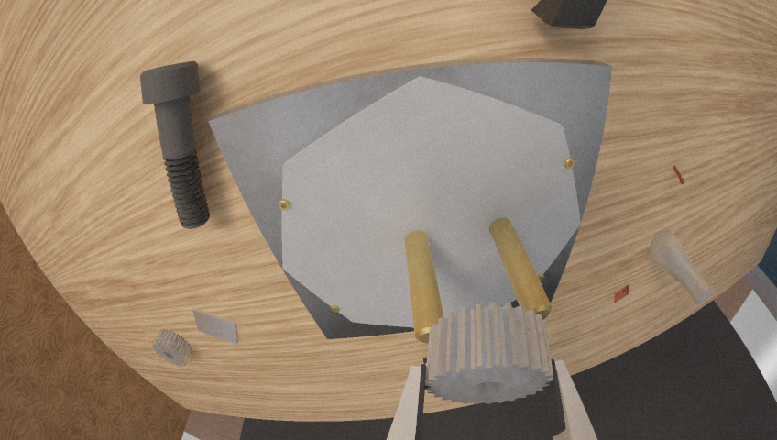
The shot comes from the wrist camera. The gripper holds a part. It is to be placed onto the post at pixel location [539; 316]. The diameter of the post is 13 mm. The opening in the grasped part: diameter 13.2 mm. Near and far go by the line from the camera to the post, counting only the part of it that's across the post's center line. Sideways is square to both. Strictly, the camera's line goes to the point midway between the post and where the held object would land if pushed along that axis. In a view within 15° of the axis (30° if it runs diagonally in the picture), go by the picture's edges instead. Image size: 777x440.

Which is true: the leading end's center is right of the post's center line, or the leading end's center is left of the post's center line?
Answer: Left
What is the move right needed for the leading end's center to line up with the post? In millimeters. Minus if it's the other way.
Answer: 22.0
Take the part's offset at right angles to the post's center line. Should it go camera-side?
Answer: No.
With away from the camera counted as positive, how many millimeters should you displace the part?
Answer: 15.9 mm
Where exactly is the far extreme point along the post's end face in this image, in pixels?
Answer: (540, 321)
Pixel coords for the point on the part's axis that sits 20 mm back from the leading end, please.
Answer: (488, 385)
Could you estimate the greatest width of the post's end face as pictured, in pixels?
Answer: 23 px
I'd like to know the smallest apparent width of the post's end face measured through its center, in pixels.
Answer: 9 px
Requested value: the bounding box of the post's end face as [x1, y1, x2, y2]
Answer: [528, 309, 549, 323]
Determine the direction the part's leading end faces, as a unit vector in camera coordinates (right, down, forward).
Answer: [0.15, -0.64, 0.75]
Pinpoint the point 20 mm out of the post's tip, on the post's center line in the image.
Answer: (554, 357)
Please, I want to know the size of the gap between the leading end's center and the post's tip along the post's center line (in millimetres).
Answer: 7.1 mm
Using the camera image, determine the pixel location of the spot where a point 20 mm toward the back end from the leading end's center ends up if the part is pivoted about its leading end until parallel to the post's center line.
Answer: (499, 384)
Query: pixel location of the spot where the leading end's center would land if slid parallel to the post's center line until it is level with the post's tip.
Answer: (483, 319)
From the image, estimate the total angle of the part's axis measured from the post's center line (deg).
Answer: 11°
